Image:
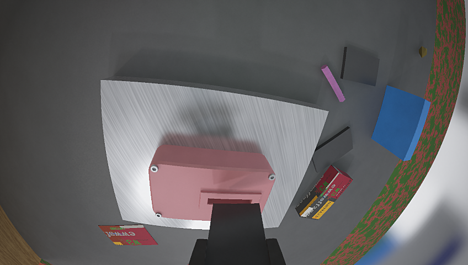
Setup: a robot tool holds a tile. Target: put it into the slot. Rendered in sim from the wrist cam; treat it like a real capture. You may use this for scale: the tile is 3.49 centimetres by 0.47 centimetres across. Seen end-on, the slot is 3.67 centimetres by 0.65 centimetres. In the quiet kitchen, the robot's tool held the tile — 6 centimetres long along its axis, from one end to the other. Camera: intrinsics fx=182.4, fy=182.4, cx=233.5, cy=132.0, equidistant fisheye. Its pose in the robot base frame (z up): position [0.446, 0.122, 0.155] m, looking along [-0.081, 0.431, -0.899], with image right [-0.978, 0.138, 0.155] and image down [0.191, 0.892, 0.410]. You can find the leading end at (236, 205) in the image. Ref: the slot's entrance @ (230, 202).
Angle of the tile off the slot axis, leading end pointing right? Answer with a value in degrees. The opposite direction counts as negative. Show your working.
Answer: Leading end at (236, 205)
50 mm back along its center line: (237, 261)
If it were straight, that would be at (250, 264)
The difference has a component of 12.2 px left
At about 1.77 px/mm, that's 12.2 / 1.77 = 6.9 mm
Its back end leans asin(6.9 / 50) = 8° that way, so its leading end points right
Answer: 8

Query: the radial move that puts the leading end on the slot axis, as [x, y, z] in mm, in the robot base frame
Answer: [4.0, 5.1, 0.0]

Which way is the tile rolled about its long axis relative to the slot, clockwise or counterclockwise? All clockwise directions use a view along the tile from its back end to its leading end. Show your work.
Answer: Across its leading end, its midline runs from (213, 205) to (259, 205)
Matched to the slot, that would run from (213, 202) to (258, 208)
So it's rolled about 10° counterclockwise
Answer: Counterclockwise

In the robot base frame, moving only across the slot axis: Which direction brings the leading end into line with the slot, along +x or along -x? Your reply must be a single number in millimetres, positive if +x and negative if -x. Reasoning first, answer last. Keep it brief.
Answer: Move right ≈ -4.0 mm, along [-1.00, 0.00, 0.00]
Move to the far side ≈ 5.1 mm, along [0.00, 1.00, 0.00]
x: -4.0 × -1.0 + 5.1 × 0.0 = 4.0 mm
Answer: 4.0

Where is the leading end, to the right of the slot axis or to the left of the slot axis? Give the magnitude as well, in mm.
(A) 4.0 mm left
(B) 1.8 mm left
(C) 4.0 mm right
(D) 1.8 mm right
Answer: C

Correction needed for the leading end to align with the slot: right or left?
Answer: Left

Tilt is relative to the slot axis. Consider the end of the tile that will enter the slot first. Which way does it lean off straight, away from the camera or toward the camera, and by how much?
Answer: Away from the camera, 7°

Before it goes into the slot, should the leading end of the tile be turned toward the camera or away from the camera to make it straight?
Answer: toward

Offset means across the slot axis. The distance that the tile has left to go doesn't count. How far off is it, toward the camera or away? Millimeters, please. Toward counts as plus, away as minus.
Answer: +5.1 mm

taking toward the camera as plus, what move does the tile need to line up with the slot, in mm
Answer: -5.1 mm

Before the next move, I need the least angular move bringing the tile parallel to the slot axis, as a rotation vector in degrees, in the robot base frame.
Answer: [-7, -8, 0]

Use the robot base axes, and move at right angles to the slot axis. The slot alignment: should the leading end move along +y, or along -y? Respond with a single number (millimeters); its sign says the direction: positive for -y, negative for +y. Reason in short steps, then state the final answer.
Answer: Move right ≈ -4.0 mm, along [-1.00, 0.00, 0.00]
Move to the far side ≈ 5.1 mm, along [0.00, 1.00, 0.00]
y: -4.0 × 0.0 + 5.1 × 1.0 = 5.1 mm
Answer: -5.1

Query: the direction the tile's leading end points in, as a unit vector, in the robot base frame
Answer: [-0.14, 0.13, -0.98]
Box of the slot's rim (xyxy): [207, 198, 252, 205]
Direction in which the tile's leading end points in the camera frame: [0.00, -0.32, 0.95]
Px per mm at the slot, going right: 1.2
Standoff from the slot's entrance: 9.5 mm
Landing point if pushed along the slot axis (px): (234, 197)
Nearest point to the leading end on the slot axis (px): (232, 210)
